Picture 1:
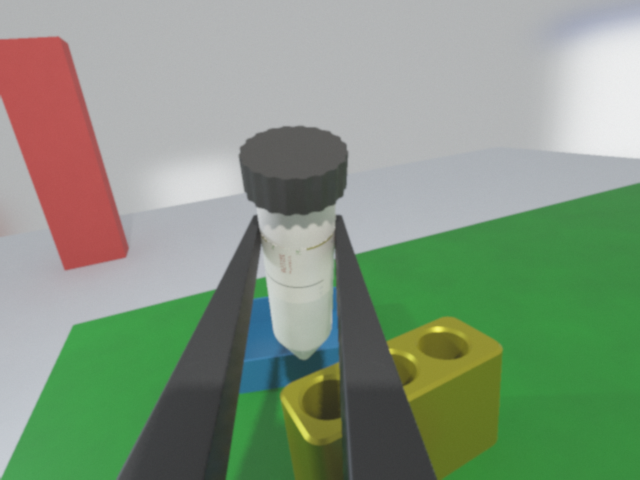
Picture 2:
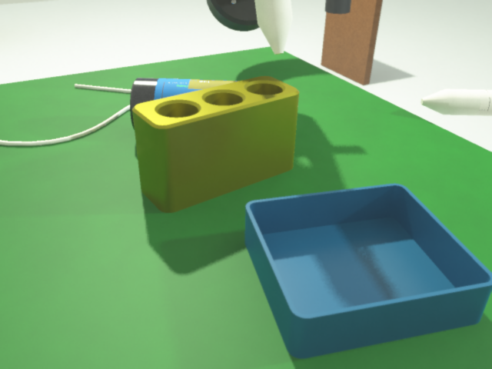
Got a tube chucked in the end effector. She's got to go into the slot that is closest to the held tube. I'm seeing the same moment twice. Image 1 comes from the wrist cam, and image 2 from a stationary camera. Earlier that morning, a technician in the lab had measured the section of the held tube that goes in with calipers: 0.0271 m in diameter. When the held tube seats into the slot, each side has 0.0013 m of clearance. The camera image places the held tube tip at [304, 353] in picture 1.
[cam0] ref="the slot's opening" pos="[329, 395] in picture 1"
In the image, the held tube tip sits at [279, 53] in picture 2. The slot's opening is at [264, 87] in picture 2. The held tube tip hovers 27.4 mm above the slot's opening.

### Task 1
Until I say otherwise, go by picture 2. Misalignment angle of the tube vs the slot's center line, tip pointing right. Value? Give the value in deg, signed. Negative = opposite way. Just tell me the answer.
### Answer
10.2
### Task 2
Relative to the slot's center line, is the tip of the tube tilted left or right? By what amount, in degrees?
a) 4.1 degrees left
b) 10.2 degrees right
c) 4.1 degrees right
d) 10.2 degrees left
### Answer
b
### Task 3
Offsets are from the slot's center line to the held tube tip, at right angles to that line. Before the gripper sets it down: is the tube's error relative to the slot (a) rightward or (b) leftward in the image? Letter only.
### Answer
a
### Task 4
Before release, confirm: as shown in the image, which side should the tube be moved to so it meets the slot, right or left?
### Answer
Left
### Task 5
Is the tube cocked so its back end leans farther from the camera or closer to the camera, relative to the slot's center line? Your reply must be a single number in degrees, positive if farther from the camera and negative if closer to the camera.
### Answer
20.5
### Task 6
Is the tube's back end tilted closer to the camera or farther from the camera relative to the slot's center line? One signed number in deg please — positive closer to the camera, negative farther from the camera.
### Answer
-20.5
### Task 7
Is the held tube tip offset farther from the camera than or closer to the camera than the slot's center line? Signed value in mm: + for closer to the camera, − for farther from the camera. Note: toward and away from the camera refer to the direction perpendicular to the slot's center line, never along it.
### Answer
-1.7
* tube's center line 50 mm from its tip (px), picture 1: [300, 288]
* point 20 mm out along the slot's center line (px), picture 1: [325, 364]
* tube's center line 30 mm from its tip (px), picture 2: [274, 13]
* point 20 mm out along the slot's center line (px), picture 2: [265, 63]
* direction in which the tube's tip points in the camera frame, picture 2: [0.14, 0.97, 0.18]
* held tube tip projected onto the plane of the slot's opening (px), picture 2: [277, 87]
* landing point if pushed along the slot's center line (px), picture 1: [310, 396]
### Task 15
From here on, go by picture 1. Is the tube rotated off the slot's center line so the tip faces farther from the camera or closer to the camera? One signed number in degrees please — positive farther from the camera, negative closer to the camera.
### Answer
22.6
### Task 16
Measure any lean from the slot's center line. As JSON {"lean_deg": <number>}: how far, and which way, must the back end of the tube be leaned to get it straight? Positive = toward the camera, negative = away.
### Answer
{"lean_deg": -22.6}
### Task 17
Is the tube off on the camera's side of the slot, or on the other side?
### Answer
the other side
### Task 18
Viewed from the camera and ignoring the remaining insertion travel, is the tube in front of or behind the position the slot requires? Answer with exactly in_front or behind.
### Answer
behind
